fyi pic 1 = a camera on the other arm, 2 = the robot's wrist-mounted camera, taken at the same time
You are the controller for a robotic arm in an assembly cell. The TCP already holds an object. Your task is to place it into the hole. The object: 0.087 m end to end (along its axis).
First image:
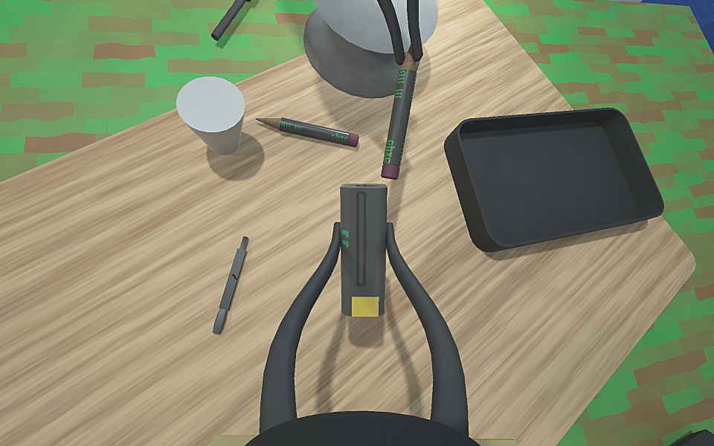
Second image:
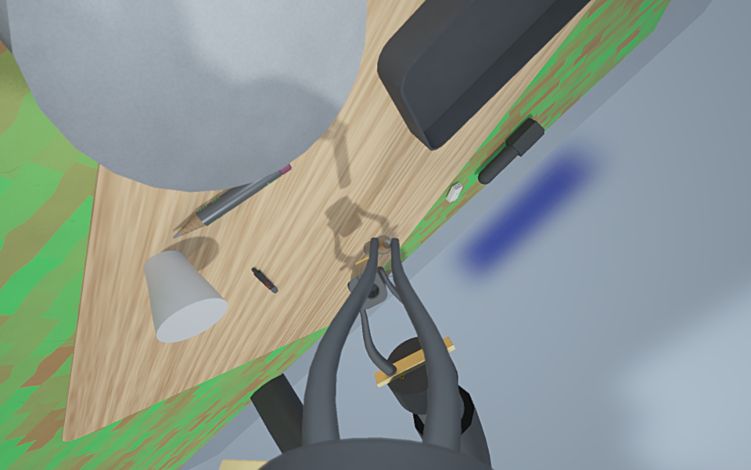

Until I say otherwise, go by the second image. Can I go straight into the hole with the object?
No. Swing the object's back end 6° left and 9° down in the image, pivoting on its leading end. Move the object 0.8 mm right and 33.8 mm down in the image. Then push it straight in.

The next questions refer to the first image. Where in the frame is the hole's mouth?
(366, 185)

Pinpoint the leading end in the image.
(389, 178)

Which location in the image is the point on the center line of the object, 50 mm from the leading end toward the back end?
(403, 99)

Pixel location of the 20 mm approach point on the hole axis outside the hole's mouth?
(367, 148)

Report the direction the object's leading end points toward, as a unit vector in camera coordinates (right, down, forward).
[-0.17, 0.98, 0.10]

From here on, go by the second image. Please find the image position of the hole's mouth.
(371, 290)

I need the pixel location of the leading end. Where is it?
(370, 248)

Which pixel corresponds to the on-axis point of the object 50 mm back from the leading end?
(379, 245)

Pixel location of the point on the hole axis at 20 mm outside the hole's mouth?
(371, 297)

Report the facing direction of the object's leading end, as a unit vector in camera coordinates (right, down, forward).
[-0.13, 0.07, 0.99]

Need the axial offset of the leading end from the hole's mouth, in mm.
2.1 mm

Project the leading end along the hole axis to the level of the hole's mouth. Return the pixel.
(370, 248)

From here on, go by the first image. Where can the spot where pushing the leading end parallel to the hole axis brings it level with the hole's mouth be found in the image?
(389, 181)

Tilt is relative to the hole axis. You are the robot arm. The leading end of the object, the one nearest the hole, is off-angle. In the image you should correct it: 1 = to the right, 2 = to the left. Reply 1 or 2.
1

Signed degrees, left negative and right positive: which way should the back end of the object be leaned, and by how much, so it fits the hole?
-9°
